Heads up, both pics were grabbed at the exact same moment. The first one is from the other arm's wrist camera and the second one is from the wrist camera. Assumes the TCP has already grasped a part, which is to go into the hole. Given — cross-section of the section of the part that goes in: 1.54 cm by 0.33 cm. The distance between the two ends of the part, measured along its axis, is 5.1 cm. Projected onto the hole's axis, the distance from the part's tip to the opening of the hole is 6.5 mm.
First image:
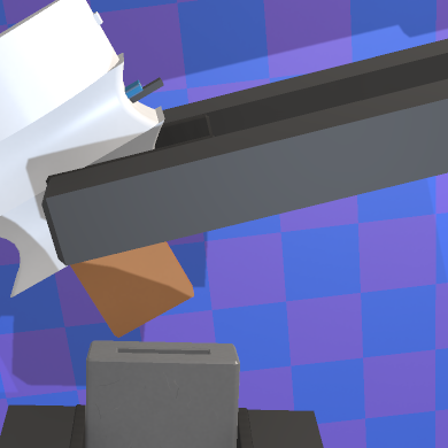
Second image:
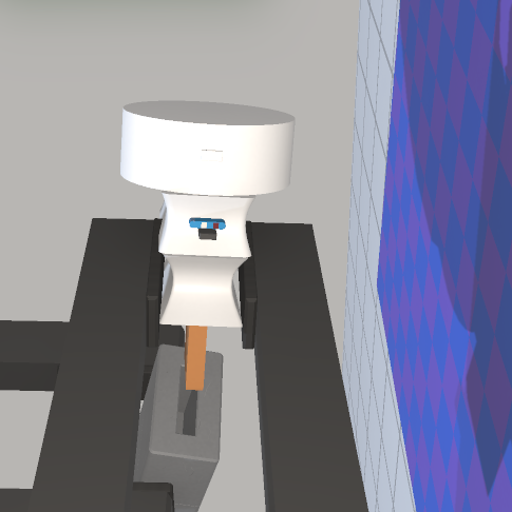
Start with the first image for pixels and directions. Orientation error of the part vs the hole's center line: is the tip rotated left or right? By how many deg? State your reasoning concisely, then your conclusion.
Tip at [155, 314]
30 mm back along its center line: [62, 161]
If it were straight, that would be at [159, 134]
The difference has a component of 95.6 px left
At about 6.2 px/mm, that's 95.6 / 6.2 = 15.4 mm
Its tail end leans asin(15.4 / 30) = 31° that way, so its tip points right
Answer: right, 31 deg

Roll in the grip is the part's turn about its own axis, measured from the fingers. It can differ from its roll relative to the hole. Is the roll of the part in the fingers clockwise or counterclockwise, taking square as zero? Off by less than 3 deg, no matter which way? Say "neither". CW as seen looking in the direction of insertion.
neither

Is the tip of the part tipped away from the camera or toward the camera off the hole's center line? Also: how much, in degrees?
away, 9 deg

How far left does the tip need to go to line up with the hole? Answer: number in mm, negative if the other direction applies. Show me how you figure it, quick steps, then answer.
Tip at [155, 314], hole at [163, 350]
Gap along the axis ≈ 6.5 mm
Pushed straight in, it lands at [154, 351]
Its miss has a component of 8.2 px left
Scale that way ≈ 5.83 px/mm
Offset = 8.2 / 5.83 = 1.4 mm
Answer: -1.4
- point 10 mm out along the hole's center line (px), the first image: [164, 293]
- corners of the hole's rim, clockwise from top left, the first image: [117, 347], [208, 349], [209, 354], [117, 352]
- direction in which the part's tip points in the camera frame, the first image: [0.49, 0.80, 0.34]
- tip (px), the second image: [193, 374]
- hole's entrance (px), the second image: [188, 399]
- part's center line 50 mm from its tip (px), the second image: [209, 118]
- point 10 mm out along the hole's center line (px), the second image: [198, 369]
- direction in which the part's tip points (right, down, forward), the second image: [-0.07, 0.98, 0.21]
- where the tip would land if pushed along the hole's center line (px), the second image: [186, 393]

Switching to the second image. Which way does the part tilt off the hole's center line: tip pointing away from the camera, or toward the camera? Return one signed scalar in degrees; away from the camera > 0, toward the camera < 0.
-29
